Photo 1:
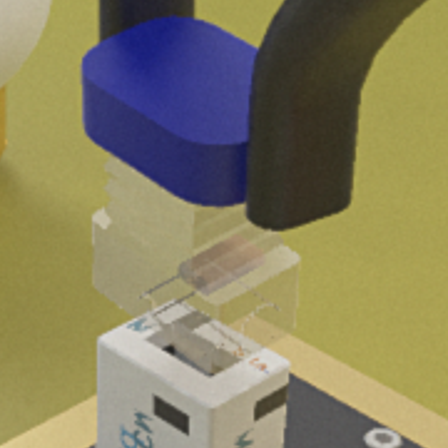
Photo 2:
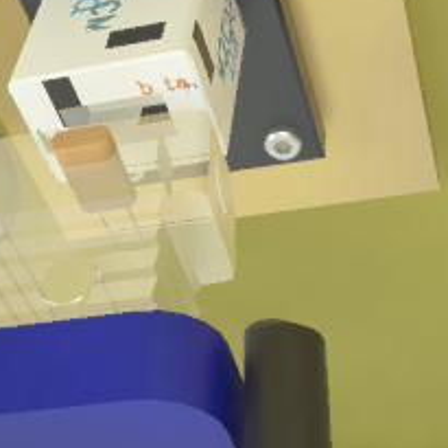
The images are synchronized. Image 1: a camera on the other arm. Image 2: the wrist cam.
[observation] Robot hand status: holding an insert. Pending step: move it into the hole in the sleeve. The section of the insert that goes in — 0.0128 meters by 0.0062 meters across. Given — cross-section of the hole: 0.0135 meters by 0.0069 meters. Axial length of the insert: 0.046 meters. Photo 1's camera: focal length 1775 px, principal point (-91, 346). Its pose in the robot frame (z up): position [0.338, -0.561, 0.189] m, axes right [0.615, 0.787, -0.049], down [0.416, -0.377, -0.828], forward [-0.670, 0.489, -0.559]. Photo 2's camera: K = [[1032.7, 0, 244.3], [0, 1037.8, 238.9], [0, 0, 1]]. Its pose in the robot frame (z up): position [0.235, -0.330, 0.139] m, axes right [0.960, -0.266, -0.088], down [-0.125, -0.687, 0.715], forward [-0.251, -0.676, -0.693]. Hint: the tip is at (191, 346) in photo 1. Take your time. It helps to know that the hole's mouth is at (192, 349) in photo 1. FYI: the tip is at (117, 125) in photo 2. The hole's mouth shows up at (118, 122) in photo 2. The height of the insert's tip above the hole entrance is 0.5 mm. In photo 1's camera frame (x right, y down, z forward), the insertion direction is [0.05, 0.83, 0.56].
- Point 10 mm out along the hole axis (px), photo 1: (195, 291)
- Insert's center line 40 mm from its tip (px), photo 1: (195, 115)
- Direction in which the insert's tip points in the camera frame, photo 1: [0.09, 0.76, 0.65]
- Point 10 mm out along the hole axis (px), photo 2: (104, 177)
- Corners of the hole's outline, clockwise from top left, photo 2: (58, 110), (161, 92), (178, 135), (79, 151)
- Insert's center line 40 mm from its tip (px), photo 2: (86, 411)
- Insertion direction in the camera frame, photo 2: [0.09, -0.72, 0.69]
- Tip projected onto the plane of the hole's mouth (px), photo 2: (118, 123)
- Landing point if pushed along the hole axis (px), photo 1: (191, 349)
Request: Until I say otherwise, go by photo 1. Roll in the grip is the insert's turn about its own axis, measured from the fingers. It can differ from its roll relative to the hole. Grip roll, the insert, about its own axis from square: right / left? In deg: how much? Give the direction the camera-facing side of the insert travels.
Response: Right, 12 degrees
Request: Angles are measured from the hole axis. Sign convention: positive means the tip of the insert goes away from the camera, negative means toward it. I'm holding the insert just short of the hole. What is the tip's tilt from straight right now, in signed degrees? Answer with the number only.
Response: 7
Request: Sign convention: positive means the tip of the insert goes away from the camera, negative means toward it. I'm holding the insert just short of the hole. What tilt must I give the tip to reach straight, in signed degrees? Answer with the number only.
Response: -7
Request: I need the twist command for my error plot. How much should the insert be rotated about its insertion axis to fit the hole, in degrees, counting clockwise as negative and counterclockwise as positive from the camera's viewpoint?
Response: 4°
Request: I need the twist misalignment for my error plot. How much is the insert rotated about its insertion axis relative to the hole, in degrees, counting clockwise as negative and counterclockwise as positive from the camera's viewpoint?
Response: -4°
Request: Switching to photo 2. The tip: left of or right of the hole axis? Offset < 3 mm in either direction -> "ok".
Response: ok
